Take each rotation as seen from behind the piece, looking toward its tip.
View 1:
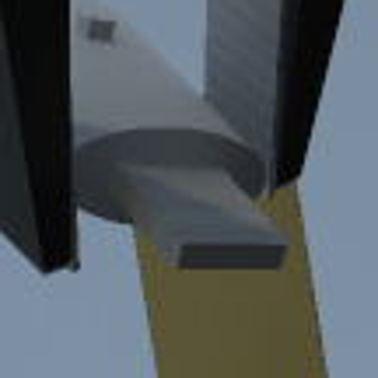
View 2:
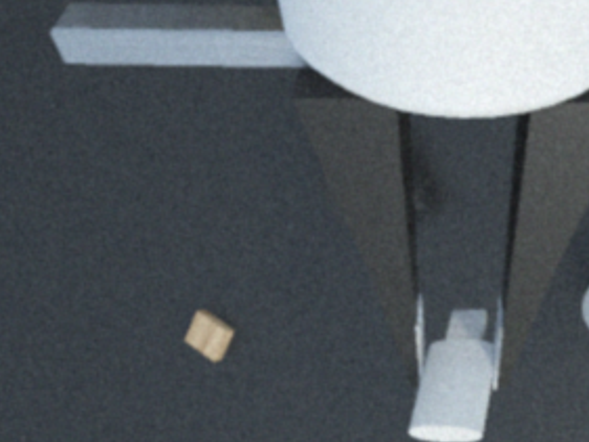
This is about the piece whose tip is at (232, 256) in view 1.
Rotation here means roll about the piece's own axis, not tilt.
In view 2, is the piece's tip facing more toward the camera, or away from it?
Away
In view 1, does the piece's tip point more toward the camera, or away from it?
Toward
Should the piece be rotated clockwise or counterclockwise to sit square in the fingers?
Clockwise
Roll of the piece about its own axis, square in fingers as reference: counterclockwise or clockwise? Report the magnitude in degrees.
Counterclockwise, 16 deg
